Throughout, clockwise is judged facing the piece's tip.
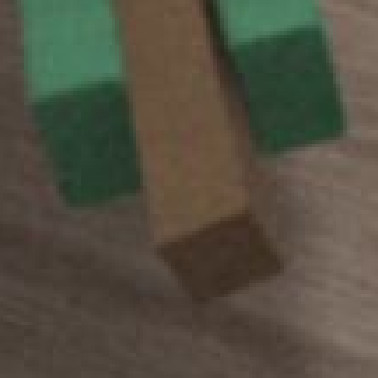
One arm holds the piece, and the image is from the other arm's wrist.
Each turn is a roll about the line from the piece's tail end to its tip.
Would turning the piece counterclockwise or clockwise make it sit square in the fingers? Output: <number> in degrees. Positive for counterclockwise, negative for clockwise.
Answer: -11
